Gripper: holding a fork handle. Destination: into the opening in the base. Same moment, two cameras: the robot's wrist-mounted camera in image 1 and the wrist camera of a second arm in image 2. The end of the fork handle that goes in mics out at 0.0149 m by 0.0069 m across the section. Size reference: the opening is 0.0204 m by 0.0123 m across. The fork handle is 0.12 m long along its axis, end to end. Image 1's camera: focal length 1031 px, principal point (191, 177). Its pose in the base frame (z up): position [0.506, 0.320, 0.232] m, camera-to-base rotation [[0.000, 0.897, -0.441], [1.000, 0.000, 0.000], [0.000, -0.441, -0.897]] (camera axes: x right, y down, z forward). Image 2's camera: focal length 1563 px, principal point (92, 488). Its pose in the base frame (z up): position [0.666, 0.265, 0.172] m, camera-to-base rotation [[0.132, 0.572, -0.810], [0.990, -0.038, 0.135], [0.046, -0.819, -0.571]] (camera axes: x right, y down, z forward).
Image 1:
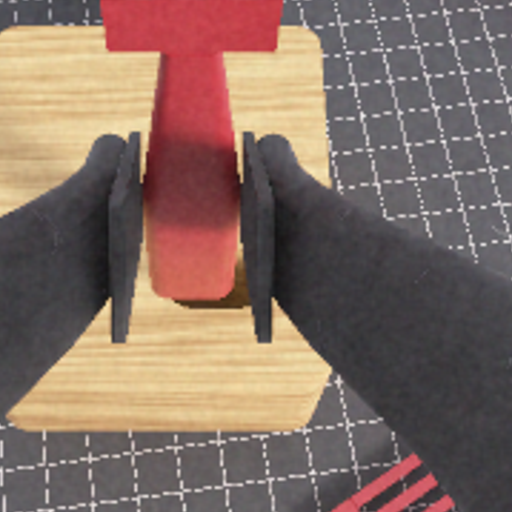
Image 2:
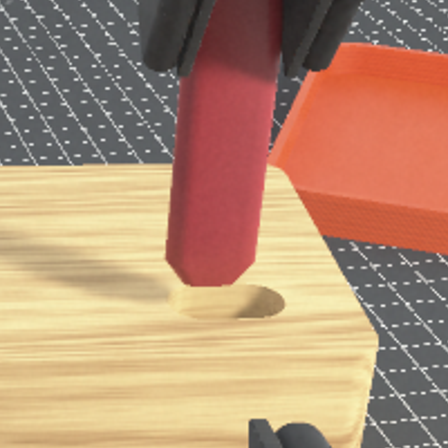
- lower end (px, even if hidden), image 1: (191, 288)
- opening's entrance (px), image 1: (215, 277)
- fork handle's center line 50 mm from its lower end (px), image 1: (191, 171)
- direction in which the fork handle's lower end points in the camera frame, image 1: [0.00, 0.42, 0.91]
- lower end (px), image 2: (207, 280)
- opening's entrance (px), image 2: (226, 301)
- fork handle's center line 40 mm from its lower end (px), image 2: (232, 43)
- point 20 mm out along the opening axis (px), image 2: (237, 191)
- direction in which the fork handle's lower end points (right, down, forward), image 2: [-0.05, 0.81, 0.59]
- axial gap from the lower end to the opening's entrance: 6.3 mm
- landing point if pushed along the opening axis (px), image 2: (204, 314)
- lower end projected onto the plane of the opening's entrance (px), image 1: (191, 299)
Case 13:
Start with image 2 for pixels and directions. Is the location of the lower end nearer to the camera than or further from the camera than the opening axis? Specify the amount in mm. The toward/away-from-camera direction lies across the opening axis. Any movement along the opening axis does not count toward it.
nearer, 5.3 mm
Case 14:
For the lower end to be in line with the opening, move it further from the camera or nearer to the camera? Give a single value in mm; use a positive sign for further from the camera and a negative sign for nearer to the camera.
5.3
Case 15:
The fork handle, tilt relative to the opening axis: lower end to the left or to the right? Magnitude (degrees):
0 degrees
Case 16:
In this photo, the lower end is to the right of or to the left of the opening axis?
left
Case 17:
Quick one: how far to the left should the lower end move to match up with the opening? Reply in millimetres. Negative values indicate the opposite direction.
-3.4
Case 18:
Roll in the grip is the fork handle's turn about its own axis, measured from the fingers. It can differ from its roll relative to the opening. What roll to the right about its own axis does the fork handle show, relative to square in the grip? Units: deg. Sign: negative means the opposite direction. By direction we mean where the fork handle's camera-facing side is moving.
0
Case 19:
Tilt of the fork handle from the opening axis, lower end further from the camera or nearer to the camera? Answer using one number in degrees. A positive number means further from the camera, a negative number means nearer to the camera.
1
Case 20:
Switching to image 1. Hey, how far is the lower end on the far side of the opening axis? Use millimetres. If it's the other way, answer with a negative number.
-4.5
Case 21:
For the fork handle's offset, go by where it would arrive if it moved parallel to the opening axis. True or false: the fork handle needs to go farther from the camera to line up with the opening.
True
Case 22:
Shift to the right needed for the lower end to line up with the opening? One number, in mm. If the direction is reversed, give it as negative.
4.4
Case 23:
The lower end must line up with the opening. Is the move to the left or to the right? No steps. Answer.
right
